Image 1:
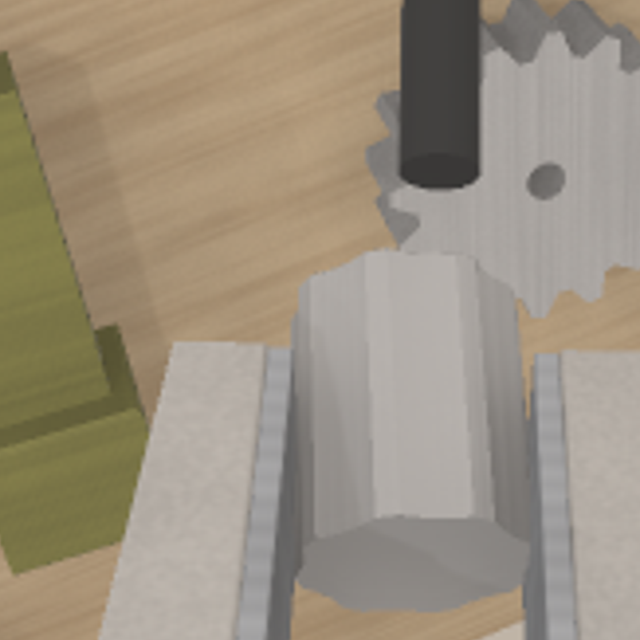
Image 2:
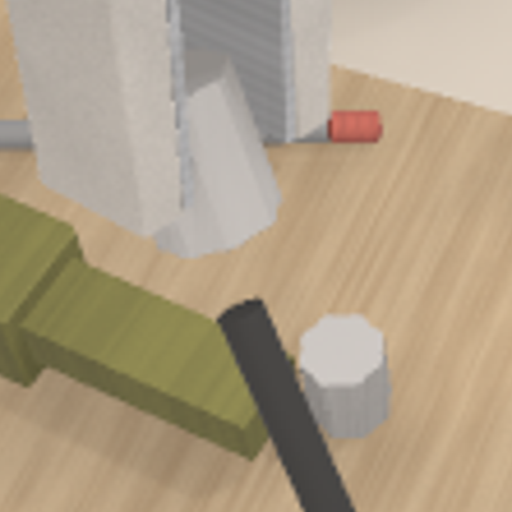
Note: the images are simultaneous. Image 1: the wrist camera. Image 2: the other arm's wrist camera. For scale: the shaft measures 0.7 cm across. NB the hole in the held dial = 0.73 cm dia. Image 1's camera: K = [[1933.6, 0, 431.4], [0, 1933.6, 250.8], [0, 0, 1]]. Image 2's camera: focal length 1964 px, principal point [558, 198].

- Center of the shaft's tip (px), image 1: [439, 172]
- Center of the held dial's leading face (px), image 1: [402, 306]
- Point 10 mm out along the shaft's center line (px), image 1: [438, 280]
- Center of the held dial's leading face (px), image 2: [220, 224]
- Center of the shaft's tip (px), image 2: [240, 310]
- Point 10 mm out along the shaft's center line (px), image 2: [212, 248]
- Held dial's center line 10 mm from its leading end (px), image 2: [196, 163]
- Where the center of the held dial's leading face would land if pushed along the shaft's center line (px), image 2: [254, 300]
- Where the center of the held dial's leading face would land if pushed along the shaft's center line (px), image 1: [405, 171]
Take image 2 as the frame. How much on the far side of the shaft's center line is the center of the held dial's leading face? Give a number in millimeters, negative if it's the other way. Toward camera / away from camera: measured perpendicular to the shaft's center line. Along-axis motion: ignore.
+2
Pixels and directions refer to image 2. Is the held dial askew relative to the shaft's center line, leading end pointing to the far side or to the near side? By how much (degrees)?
Far side, 9°
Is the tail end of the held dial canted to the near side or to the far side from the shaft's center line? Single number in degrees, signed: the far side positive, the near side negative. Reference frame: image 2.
-9
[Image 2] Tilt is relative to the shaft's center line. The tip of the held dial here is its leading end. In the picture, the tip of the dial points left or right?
left
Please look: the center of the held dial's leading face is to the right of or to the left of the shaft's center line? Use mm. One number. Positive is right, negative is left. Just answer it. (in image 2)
+2
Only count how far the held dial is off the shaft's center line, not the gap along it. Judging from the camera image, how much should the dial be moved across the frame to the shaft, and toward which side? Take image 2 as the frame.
2 mm toward the left
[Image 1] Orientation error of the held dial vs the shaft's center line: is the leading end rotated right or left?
Left
